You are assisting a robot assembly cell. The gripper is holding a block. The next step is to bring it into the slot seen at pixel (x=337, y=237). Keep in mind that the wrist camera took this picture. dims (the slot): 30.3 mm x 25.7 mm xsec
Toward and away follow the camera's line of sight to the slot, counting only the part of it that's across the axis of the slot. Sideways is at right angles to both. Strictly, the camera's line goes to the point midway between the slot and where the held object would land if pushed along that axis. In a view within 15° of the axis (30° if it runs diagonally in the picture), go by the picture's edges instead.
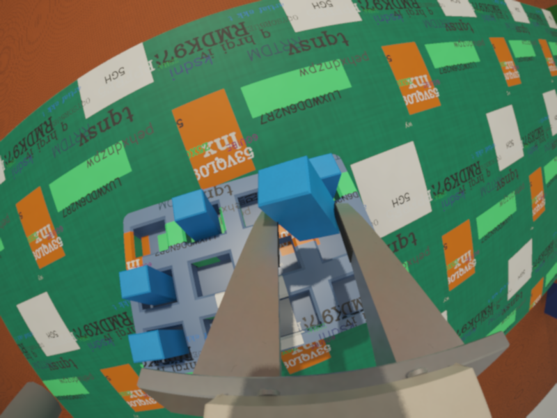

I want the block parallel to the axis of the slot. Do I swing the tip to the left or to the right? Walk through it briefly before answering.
Tip at x=318, y=223
30 mm back along its center line: x=298, y=199
If it were straight, that would be at x=325, y=198
The difference has a component of 24.8 px to the left
At about 2.22 px/mm, that's 24.8 / 2.22 = 11.2 mm
Its tail end leans asin(11.2 / 30) = 22° that way, so its tip points to the right
Answer: Left
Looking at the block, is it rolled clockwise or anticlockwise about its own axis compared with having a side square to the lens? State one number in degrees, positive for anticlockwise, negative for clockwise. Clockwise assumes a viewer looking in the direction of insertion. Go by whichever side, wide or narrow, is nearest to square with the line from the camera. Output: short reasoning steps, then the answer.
Across its tip, its midline runs from x=300, y=226 to x=336, y=219
Square to the camera, that would run from x=303, y=235 to x=332, y=210
So it's rolled about 31° clockwise
Answer: -31
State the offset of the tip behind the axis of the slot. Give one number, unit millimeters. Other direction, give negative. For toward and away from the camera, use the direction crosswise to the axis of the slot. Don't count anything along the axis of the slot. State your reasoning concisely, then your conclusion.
Tip at x=318, y=223, slot at x=337, y=237
Gap along the axis ≈ 45.5 mm
Pushed straight in, it lands at x=311, y=246
Its miss has a component of 18.6 px toward the viewer
Scale that way ≈ 1.33 px/mm
Offset = 18.6 / 1.33 = 14.0 mm
Answer: -14.0
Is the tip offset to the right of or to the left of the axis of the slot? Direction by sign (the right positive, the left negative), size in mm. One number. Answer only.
-14.4
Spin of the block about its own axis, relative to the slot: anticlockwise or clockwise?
Clockwise
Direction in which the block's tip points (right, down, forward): [0.43, 0.40, 0.81]
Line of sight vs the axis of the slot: 21°
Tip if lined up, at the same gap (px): x=350, y=211
